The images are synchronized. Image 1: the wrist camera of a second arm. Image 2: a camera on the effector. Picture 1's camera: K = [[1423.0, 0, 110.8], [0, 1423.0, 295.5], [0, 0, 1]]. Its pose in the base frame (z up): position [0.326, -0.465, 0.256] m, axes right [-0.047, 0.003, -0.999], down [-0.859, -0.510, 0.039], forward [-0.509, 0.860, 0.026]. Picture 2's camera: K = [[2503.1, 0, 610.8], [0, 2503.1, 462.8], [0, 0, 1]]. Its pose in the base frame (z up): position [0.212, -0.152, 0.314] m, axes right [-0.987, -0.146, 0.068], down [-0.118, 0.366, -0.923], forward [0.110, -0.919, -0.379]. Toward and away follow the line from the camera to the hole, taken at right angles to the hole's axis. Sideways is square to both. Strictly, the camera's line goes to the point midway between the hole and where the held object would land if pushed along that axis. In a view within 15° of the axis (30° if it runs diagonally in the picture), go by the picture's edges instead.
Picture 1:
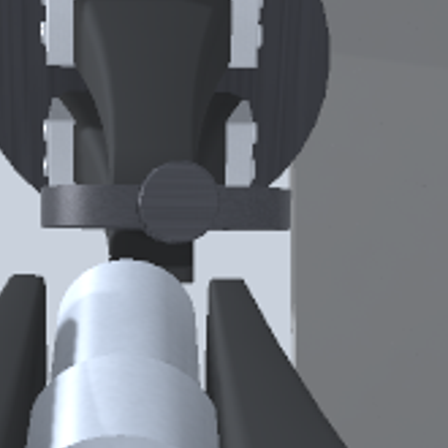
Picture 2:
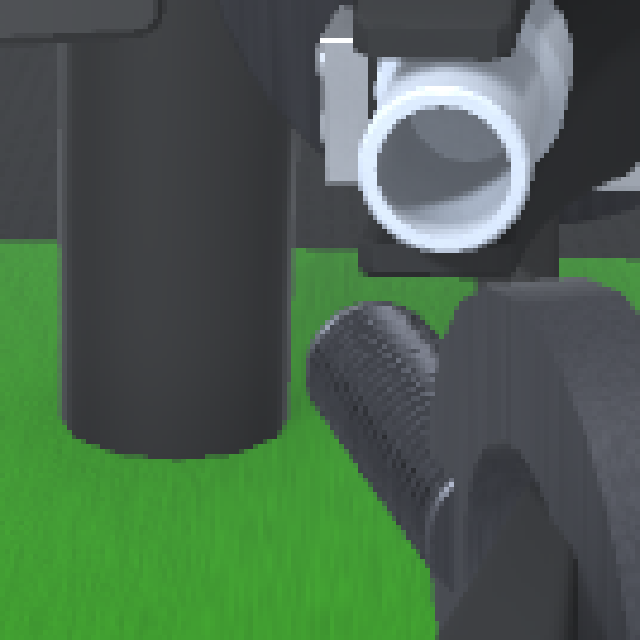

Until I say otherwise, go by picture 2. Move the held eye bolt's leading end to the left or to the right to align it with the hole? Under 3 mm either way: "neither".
neither
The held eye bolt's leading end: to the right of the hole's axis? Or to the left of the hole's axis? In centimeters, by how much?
left, 0.04 cm
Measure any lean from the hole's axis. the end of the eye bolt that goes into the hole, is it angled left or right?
left
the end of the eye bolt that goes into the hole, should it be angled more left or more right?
right
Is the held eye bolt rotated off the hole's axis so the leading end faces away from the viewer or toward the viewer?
away
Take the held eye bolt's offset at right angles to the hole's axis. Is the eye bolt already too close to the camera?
No
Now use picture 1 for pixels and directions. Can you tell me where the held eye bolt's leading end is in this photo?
(179, 201)
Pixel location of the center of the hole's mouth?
(126, 321)
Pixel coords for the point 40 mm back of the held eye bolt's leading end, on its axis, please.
(166, 208)
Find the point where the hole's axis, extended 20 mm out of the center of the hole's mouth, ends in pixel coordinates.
(129, 246)
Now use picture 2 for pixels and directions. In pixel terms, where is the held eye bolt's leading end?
(370, 363)
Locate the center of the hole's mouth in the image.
(443, 172)
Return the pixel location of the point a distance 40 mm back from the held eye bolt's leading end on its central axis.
(551, 591)
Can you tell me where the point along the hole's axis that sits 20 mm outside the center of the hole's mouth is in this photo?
(416, 250)
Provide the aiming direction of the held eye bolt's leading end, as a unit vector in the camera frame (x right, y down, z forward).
[-0.34, -0.36, 0.87]
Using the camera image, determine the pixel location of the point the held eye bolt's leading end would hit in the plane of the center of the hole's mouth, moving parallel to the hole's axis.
(413, 241)
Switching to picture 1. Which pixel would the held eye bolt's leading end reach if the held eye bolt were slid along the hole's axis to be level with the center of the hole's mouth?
(185, 299)
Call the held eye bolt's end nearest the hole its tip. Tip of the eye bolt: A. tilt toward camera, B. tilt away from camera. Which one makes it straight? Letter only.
B
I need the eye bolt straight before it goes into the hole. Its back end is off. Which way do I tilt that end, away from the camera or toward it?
Toward the camera.
